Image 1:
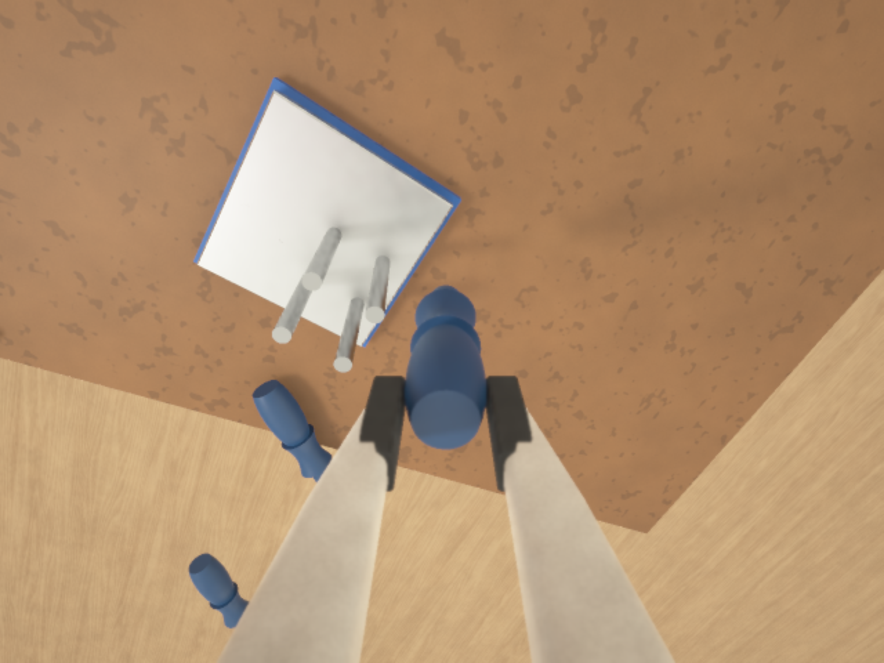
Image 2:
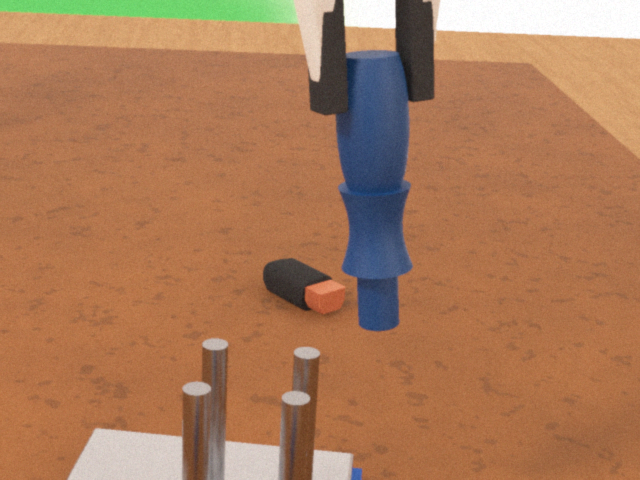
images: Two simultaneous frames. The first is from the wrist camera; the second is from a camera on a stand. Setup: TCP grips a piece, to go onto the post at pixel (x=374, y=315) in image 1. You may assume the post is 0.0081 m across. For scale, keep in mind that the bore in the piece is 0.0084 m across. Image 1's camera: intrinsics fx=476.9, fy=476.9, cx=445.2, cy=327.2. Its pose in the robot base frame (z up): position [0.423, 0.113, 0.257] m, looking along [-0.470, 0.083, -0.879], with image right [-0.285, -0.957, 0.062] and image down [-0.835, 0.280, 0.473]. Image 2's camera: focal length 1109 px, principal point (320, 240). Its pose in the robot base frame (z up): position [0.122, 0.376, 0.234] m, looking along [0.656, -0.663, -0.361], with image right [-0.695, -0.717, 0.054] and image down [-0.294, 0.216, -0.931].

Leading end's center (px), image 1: (445, 300)
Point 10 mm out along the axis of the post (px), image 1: (373, 326)
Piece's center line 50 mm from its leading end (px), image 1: (445, 352)
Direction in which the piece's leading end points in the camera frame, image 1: [0.00, -0.39, 0.92]
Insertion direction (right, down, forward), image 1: [-0.06, -0.47, 0.88]
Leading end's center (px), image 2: (378, 323)
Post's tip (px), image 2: (306, 352)
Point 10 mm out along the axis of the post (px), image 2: (308, 323)
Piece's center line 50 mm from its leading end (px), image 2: (374, 176)
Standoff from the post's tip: 1.8 mm
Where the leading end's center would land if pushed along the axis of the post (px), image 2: (378, 328)
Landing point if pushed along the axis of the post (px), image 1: (445, 298)

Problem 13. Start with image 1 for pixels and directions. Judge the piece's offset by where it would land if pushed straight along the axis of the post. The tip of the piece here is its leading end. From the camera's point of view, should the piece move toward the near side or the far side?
Toward the far side.

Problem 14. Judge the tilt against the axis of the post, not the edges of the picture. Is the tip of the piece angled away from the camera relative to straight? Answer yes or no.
yes

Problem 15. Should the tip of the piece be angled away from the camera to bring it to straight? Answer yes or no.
no

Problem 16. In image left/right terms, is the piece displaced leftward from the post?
No

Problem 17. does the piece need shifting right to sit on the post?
no

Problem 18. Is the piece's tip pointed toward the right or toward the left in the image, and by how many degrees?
Toward the right, 4°

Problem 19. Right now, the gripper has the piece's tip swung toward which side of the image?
Right

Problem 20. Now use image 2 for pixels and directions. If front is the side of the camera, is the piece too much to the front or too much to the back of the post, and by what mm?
Too much to the back, 21.0 mm.

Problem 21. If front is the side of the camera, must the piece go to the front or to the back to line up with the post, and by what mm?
To the front, 21.0 mm.

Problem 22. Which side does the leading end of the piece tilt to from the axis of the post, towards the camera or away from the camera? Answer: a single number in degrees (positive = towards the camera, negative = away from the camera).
3

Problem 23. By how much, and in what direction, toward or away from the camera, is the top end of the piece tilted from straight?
3° away from the camera

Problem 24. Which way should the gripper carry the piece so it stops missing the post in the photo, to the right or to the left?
It should carry it to the left.

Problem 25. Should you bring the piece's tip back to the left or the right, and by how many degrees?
The left, 6°

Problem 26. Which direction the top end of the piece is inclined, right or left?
It is inclined to the left.
